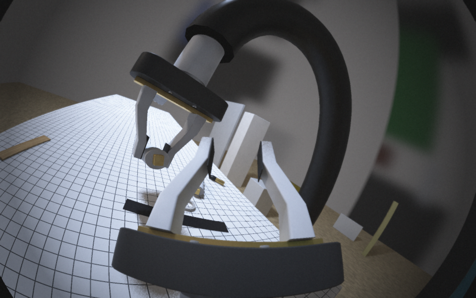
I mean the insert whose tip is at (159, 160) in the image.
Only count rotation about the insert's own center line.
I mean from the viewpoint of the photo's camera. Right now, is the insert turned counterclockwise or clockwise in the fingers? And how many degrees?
Counterclockwise, 14°
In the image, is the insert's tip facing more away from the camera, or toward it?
Toward
